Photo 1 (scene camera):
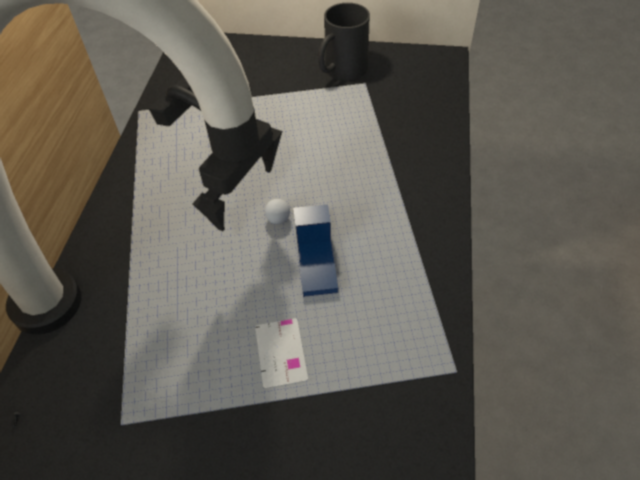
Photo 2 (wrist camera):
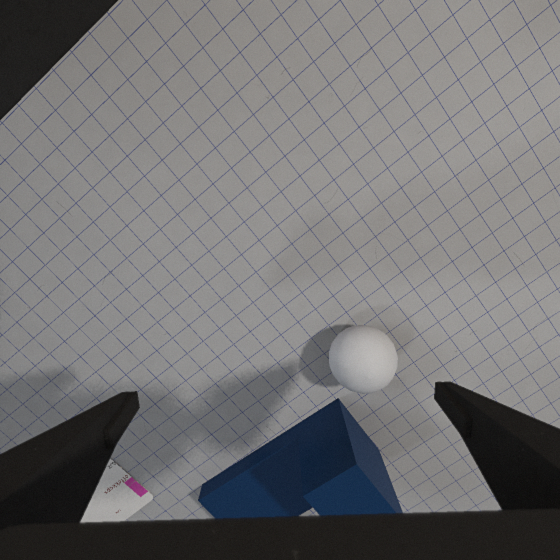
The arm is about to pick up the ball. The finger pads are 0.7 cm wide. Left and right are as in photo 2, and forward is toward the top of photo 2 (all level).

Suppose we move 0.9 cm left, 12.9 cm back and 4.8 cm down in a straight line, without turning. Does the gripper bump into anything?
Yes.
